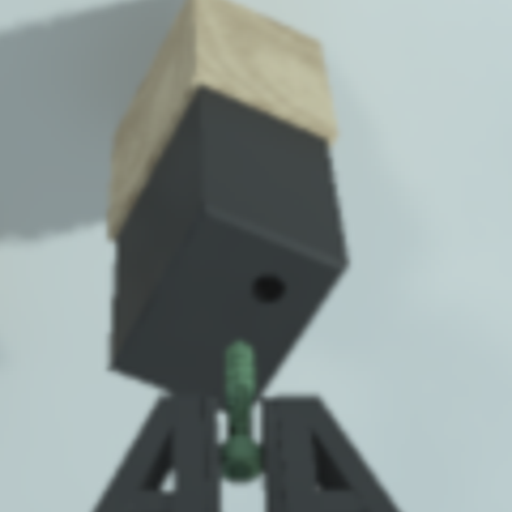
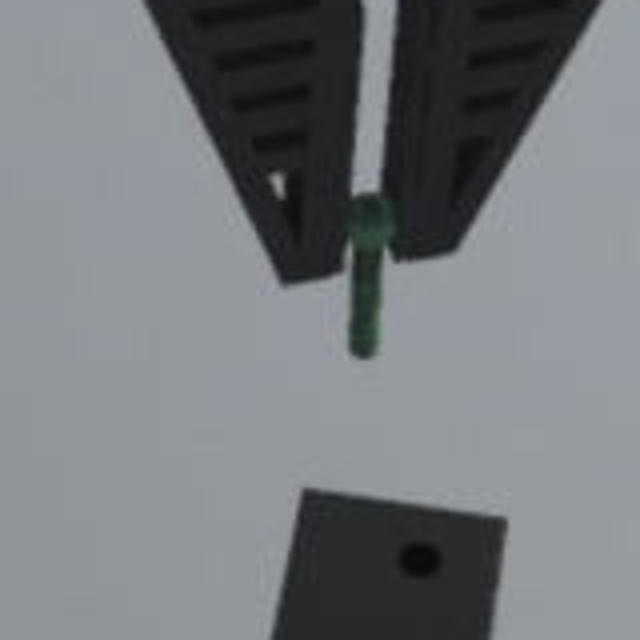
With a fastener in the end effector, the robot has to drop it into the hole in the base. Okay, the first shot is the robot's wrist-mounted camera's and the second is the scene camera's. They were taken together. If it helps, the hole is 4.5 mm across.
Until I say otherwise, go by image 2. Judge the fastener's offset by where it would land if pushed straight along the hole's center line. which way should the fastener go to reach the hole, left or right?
right

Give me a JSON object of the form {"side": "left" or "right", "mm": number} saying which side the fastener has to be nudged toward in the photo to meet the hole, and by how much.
{"side": "right", "mm": 7.3}

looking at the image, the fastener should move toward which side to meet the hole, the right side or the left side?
the right side

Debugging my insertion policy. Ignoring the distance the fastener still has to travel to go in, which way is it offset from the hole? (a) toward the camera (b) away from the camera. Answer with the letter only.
b

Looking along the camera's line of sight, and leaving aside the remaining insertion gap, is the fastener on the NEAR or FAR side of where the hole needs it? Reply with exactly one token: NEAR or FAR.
FAR
